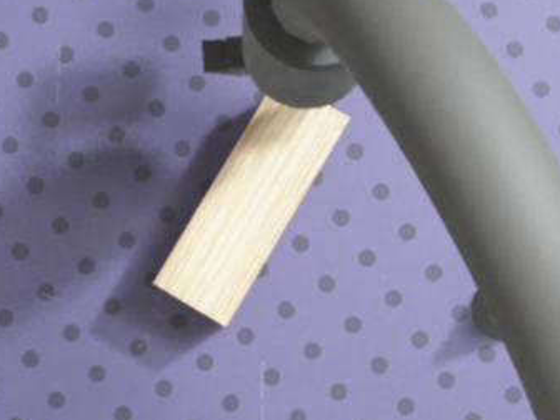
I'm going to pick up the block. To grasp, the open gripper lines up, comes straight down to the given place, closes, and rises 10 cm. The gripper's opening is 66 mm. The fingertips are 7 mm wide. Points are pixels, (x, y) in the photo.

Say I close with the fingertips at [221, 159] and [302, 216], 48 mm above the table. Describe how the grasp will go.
It's held firmly, and lifts cleanly.
